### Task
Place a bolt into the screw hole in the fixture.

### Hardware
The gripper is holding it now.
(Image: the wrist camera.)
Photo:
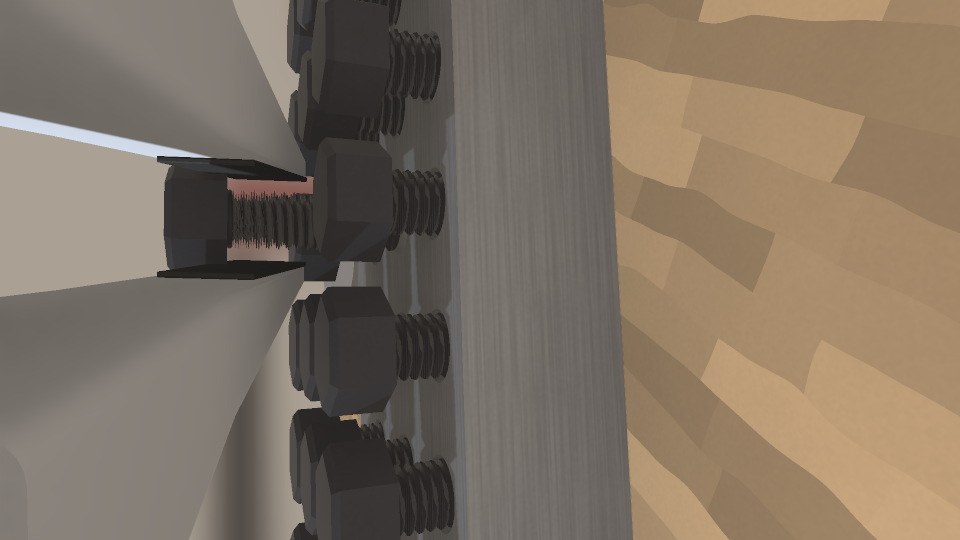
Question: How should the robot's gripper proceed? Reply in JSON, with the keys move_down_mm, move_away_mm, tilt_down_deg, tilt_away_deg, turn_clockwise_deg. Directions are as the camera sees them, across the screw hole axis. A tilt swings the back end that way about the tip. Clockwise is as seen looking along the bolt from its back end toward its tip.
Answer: {"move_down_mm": -0.1, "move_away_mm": 0.0, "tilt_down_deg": 0, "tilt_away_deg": 0, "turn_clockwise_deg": 0}
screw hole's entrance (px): (399, 224)
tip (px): (394, 224)
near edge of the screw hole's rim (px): (408, 224)
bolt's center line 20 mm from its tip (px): (298, 221)
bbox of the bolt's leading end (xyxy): [387, 198, 401, 250]
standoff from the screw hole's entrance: 0.12 cm
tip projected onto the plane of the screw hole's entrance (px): (399, 224)
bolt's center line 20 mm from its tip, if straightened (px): (298, 221)
